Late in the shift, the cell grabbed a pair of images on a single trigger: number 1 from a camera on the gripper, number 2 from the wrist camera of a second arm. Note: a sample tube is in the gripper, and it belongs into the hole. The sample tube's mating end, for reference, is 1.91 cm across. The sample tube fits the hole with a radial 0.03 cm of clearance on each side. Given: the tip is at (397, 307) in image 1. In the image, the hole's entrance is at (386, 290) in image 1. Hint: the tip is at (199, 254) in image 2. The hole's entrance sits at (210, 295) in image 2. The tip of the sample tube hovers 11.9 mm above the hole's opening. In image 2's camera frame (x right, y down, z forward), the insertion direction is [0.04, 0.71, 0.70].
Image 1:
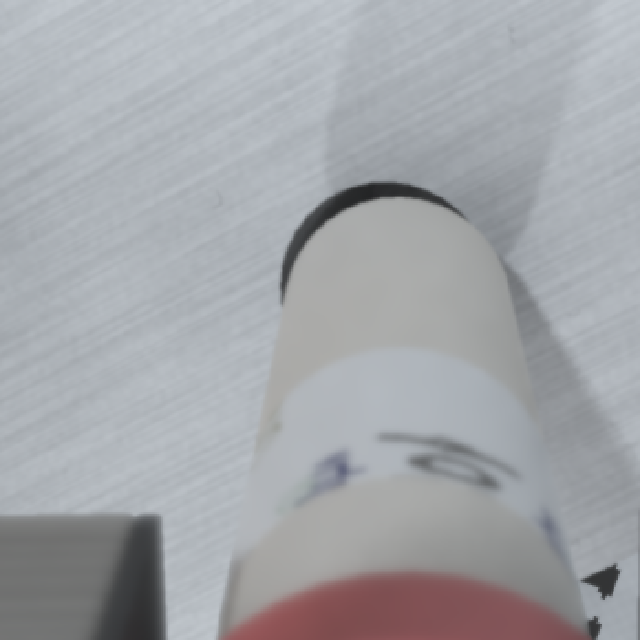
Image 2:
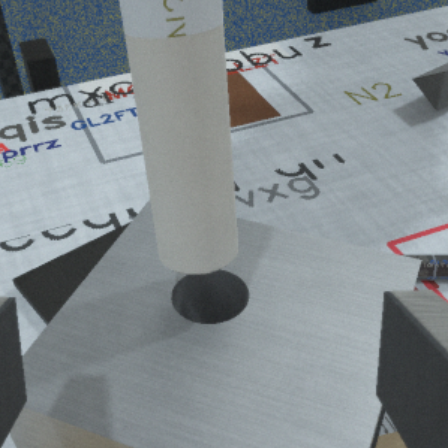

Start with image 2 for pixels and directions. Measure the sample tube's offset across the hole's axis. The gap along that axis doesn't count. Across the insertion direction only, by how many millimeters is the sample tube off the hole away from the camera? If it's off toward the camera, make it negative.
+2.0 mm

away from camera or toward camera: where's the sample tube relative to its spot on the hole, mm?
away from camera, 2.0 mm
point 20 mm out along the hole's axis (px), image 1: (347, 328)

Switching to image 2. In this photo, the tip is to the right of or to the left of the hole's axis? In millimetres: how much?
2.1 mm left
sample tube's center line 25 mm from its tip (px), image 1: (399, 383)
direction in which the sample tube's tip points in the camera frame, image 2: [0.09, 0.82, 0.57]
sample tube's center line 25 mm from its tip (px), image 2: (188, 157)
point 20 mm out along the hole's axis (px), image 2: (206, 233)
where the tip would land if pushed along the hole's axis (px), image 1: (418, 285)
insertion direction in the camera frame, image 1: [0.14, -0.24, 0.96]

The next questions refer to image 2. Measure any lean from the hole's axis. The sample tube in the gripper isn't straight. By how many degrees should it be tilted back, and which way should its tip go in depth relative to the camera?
10°, tip away from the camera
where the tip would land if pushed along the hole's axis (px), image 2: (201, 290)

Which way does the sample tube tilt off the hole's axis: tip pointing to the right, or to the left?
right

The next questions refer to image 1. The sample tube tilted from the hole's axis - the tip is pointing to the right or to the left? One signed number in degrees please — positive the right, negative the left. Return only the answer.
-9

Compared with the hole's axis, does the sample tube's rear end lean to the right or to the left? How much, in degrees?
9° right
